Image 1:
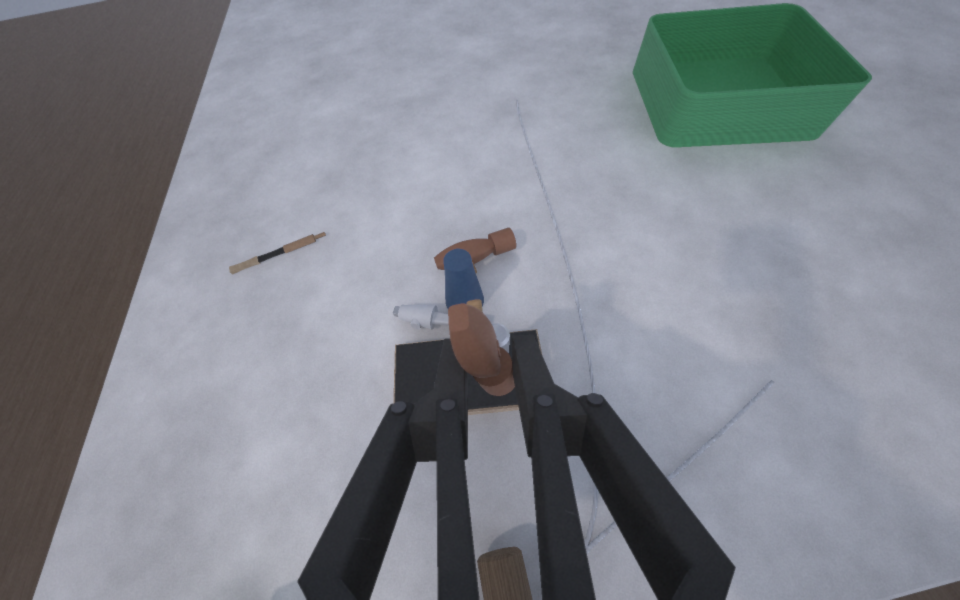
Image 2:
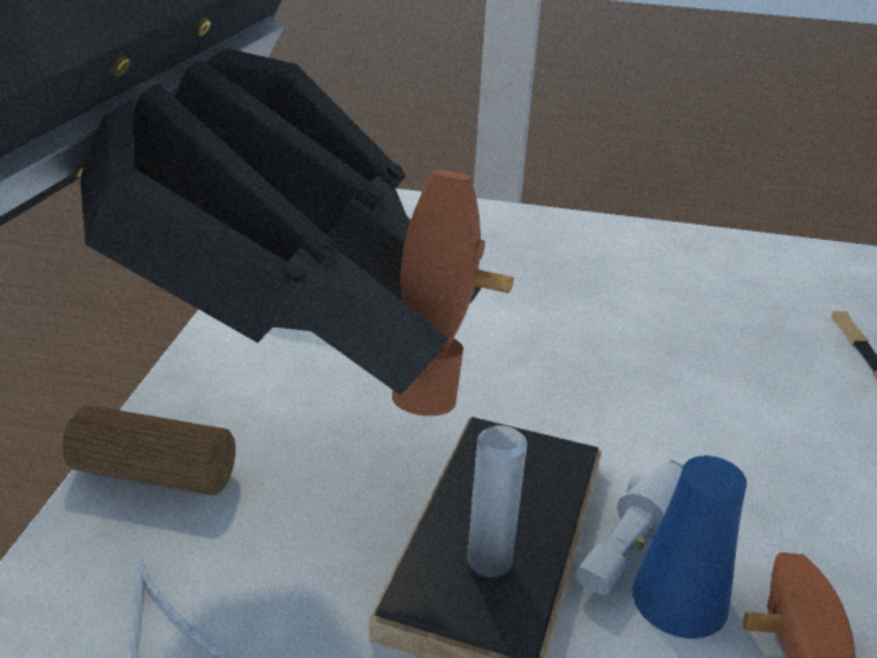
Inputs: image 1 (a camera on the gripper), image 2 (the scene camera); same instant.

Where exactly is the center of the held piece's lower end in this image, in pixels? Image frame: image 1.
(498, 376)
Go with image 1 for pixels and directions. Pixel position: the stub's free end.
(496, 333)
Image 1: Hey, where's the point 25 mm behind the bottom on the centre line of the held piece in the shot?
(486, 359)
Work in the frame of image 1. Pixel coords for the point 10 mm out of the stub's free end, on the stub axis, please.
(496, 325)
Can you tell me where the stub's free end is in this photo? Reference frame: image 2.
(502, 437)
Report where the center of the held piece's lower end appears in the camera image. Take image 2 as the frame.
(423, 400)
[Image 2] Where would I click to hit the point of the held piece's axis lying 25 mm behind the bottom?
(433, 318)
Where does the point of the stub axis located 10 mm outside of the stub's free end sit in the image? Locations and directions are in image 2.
(505, 408)
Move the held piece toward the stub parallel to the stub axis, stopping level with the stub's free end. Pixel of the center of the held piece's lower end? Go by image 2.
(423, 413)
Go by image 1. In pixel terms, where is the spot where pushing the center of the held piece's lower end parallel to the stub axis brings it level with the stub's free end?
(498, 379)
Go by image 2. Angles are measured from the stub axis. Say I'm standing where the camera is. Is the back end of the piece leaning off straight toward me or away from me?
Away
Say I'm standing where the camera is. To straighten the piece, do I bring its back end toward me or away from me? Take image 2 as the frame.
Toward
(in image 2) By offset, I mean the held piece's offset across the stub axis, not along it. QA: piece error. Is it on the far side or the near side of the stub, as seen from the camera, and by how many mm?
Far side, 7.8 mm
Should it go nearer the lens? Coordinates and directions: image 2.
Yes
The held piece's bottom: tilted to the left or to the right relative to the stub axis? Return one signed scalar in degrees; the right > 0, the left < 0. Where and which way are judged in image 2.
-3
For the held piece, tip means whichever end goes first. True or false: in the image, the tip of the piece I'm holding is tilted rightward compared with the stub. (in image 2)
False
